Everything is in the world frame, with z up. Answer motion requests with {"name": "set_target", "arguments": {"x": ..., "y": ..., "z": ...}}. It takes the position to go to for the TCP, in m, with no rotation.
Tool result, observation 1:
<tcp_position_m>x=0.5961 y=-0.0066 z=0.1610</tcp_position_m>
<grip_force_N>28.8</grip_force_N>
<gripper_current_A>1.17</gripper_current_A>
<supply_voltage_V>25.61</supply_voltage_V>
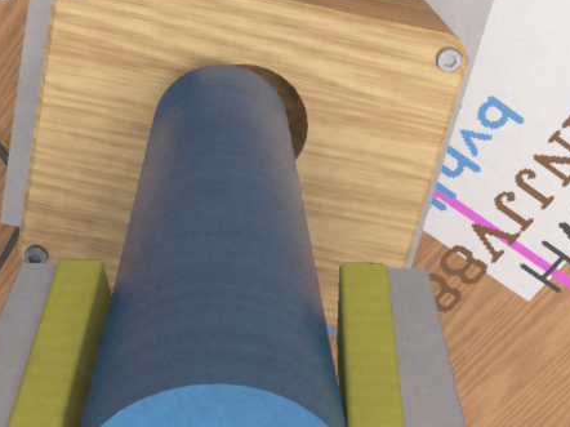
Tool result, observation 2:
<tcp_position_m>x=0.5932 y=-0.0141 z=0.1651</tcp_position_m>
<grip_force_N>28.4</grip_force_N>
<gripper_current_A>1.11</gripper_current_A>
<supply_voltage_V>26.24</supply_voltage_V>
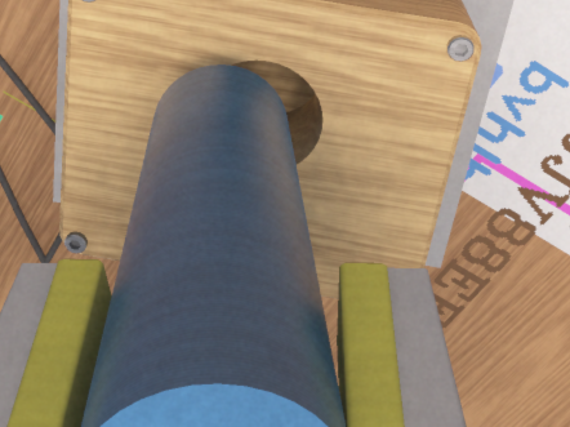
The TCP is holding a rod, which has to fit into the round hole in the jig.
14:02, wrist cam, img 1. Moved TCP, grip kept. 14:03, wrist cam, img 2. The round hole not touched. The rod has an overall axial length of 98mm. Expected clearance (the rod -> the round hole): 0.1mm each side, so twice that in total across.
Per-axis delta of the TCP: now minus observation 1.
x=-0.0029 y=-0.0075 z=0.0041
